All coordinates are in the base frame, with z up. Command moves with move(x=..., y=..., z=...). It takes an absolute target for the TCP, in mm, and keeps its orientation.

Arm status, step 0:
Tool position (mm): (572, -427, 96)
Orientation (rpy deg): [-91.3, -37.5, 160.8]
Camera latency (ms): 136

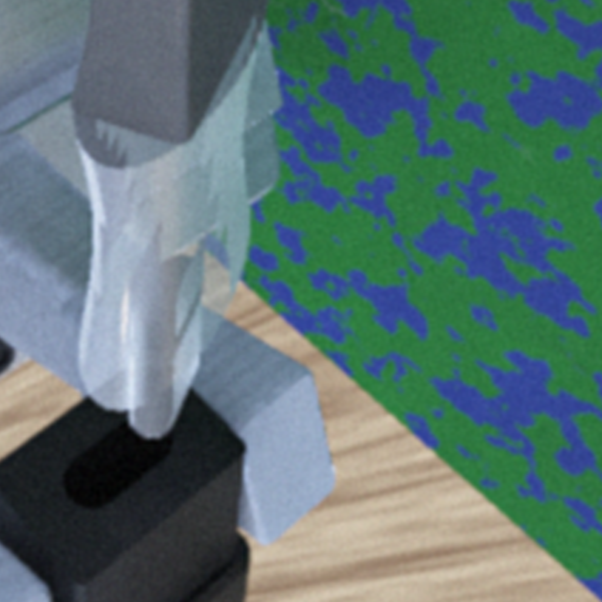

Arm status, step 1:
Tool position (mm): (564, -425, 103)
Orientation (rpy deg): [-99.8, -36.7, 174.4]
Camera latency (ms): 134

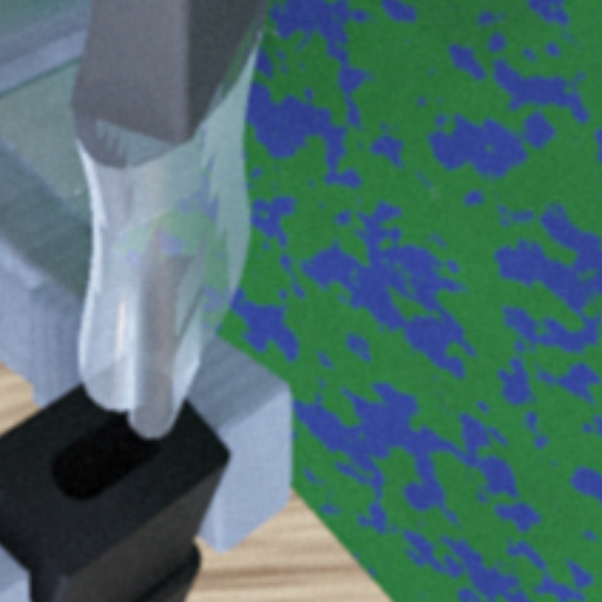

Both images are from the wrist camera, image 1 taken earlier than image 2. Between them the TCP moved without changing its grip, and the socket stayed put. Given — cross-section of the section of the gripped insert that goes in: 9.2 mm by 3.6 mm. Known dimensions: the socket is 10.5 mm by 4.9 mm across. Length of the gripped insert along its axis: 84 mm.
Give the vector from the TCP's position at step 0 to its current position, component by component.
(-8, 2, 7)
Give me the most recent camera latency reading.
134 ms
